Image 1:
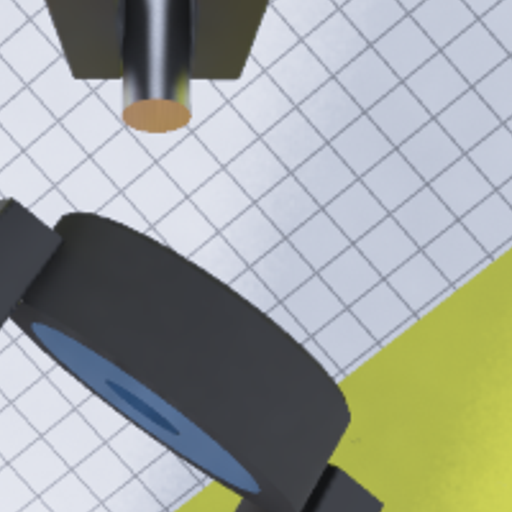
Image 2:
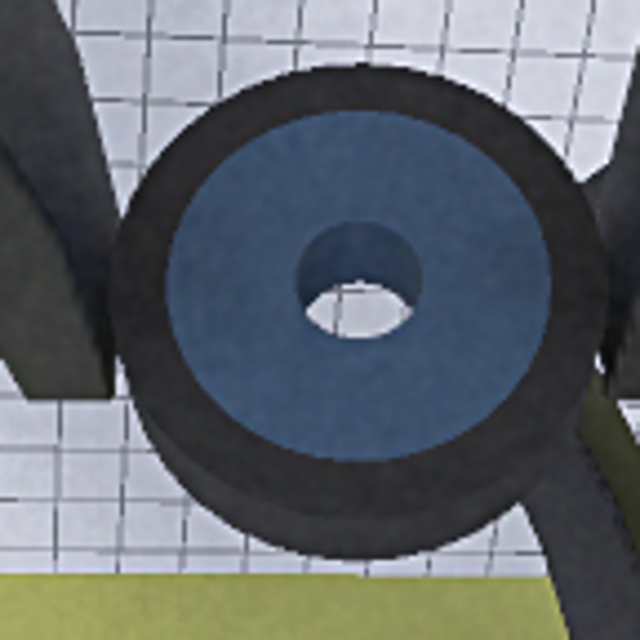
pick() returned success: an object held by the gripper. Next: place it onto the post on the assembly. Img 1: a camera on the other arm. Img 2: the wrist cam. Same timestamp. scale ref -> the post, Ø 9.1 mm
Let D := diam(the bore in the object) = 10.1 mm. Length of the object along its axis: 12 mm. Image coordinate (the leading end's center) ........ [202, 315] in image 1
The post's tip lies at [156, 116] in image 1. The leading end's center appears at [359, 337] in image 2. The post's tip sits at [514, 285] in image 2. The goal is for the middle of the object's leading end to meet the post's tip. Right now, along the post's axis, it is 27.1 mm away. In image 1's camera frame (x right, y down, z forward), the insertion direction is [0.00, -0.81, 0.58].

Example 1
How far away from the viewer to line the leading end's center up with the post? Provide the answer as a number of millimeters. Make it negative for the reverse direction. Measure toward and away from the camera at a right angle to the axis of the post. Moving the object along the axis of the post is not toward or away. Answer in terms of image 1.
2.2

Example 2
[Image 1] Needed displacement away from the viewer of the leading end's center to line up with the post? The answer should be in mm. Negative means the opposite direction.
2.2

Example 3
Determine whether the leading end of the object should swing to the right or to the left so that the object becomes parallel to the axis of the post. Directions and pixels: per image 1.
left

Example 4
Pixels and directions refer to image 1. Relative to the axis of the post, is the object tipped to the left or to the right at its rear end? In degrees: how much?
left, 34°

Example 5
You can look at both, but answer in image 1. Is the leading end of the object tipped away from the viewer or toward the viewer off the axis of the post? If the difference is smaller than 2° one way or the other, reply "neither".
toward

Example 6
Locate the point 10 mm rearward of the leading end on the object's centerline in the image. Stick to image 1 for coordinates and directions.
[152, 391]

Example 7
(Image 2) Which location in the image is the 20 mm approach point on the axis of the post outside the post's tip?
[427, 281]

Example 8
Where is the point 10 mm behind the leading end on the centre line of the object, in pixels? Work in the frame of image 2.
[358, 289]

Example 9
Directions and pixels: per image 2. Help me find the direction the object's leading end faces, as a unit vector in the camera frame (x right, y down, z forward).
[0.00, 0.43, 0.90]

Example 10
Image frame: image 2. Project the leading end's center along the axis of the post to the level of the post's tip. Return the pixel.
[484, 336]

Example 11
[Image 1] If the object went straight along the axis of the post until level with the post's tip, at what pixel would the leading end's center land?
[197, 107]

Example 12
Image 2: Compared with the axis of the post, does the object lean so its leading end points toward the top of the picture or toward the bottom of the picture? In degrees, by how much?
down, 24°

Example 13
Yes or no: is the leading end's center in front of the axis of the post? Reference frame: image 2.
no

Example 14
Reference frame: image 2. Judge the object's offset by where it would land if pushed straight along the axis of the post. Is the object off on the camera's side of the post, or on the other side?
the other side
